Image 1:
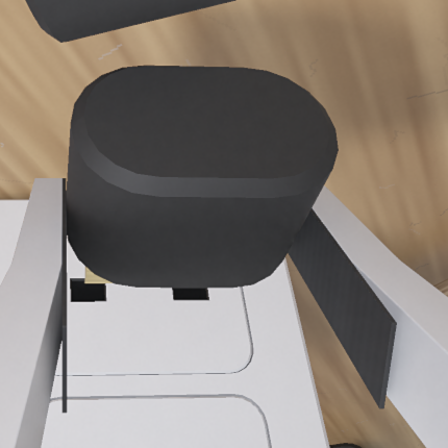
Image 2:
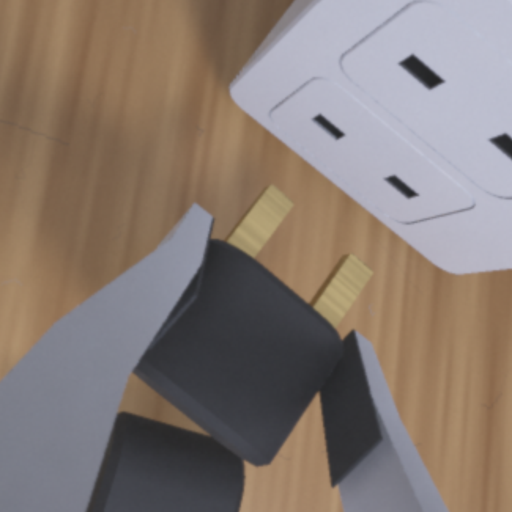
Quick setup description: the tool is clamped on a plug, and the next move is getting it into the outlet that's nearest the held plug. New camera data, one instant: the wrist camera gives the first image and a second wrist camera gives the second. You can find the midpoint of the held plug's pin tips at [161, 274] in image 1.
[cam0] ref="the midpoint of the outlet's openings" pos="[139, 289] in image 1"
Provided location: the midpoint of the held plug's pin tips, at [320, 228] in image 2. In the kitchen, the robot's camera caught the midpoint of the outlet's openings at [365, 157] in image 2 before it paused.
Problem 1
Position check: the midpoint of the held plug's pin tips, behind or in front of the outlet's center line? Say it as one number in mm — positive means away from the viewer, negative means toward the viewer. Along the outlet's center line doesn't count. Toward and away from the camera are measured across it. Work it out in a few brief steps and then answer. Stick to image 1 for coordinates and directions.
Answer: Image 1: leading end at [161, 274], outlet at [139, 289]
Image 2: leading end at [320, 228], outlet at [365, 157]
Let g be the gap along the axis, d the offset away from image 1's camera, and s the offset to the right in image 1
s ≈ 3.9 mm
In image 1 it looks 3.2 mm out along the axis: 0.44 g + 0.9 d - 0.03 s = 3.2
In image 2 it looks 17.4 mm out along the axis: 0.9 g + 0.38 d - 0.21 s = 17.4
Solving: g = 23.5 mm, d = -7.8 mm
So: -7.8

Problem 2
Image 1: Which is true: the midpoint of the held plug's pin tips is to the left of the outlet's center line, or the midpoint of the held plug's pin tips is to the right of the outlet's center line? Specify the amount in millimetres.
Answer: 3.9 mm right

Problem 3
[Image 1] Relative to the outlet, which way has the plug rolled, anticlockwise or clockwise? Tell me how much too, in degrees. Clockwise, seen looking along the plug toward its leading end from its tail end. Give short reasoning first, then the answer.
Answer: Across its leading end, its midline runs from [84, 274] to [238, 275]
Matched to the outlet, that would run from [84, 274] to [238, 275]
So it's rolled about 0°
So: 0°

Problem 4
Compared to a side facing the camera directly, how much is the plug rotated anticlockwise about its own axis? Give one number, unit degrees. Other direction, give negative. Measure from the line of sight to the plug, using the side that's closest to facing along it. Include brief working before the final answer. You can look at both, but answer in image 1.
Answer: Across its leading end, its midline runs from [84, 274] to [238, 275]
Square to the camera, that would run from [88, 250] to [238, 300]
So it's rolled about 20° anticlockwise
So: 20

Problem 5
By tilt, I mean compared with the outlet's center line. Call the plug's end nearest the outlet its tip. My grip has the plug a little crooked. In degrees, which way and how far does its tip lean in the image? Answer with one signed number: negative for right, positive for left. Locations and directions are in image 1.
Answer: 2°

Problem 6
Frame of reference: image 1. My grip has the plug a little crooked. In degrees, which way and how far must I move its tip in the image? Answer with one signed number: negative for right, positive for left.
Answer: -2°
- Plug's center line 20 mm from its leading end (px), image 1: [178, 217]
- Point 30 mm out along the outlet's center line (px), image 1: [150, 215]
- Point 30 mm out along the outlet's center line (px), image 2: [295, 262]
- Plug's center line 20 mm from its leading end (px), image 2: [264, 304]
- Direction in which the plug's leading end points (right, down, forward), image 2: [0.59, -0.74, 0.32]
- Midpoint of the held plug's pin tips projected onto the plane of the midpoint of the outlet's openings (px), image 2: [376, 143]
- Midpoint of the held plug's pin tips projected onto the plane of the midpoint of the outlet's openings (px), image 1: [151, 327]

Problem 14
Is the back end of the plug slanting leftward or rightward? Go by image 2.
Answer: It slants leftward.

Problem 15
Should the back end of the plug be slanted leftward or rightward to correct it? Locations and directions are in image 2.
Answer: It should be slanted rightward.
